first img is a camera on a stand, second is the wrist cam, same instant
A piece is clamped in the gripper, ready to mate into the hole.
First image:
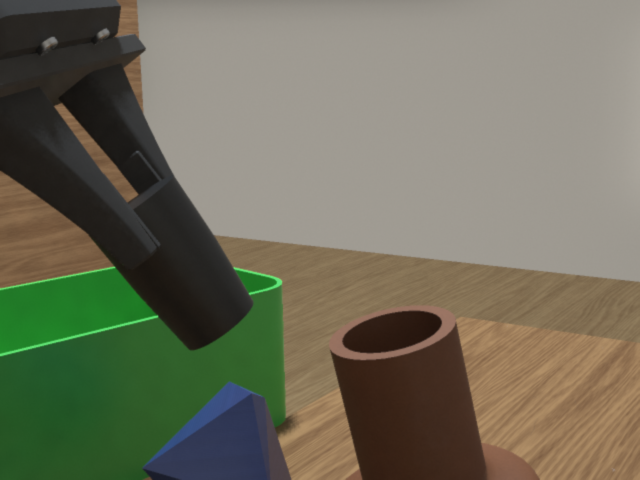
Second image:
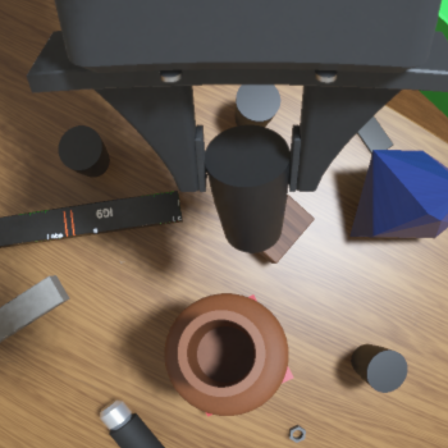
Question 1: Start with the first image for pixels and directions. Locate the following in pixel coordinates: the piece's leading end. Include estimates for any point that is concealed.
(220, 324)
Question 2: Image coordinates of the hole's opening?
(391, 330)
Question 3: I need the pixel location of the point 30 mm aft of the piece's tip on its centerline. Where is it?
(150, 230)
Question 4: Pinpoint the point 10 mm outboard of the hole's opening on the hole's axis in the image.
(382, 291)
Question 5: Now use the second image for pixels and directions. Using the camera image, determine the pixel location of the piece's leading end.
(252, 228)
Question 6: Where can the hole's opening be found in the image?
(221, 353)
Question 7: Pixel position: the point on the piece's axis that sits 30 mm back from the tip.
(248, 171)
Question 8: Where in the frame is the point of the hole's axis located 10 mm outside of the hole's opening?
(219, 353)
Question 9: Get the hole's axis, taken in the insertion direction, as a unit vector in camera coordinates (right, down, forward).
[0.00, 0.30, 0.95]
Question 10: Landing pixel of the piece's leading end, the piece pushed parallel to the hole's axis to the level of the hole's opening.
(252, 232)
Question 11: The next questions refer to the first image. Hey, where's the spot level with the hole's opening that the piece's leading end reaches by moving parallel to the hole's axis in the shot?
(226, 344)
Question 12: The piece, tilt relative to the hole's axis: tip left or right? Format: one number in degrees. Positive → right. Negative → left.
20.3
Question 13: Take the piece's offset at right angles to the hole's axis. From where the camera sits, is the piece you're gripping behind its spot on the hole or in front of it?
Behind
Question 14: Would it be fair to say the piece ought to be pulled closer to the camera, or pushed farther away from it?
pulled
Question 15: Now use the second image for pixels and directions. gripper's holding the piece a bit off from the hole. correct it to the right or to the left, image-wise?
to the left
